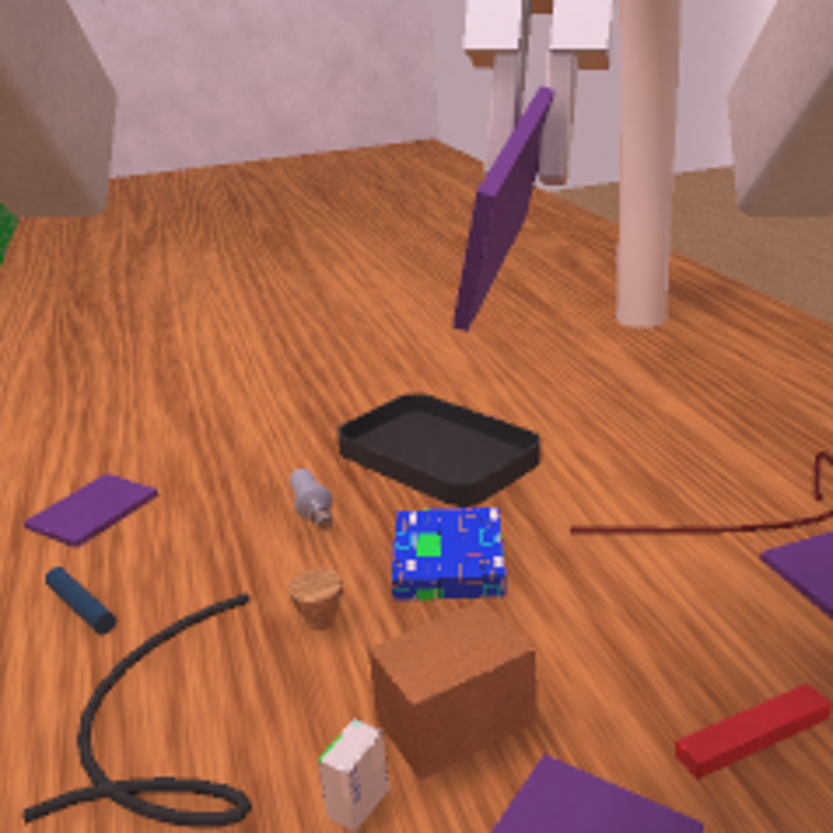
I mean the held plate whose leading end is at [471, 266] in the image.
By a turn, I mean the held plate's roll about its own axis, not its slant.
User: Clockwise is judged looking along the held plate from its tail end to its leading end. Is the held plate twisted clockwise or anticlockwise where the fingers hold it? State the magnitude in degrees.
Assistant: 12° anticlockwise
